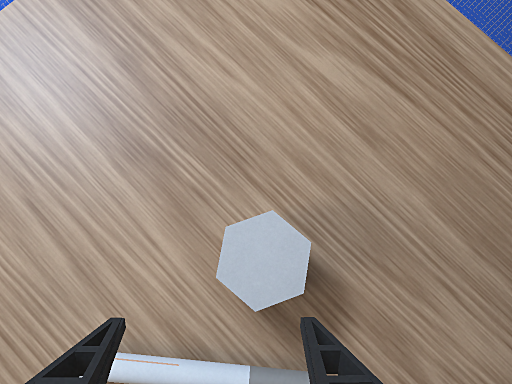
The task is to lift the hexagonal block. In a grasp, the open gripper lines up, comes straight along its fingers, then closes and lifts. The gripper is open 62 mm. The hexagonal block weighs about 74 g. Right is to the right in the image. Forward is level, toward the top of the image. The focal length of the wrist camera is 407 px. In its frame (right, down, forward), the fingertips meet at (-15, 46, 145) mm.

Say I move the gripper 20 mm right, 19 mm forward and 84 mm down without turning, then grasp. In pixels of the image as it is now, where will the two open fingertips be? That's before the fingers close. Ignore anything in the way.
(205, 269) and (314, 269)

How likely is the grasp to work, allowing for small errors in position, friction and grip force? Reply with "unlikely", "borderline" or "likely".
likely
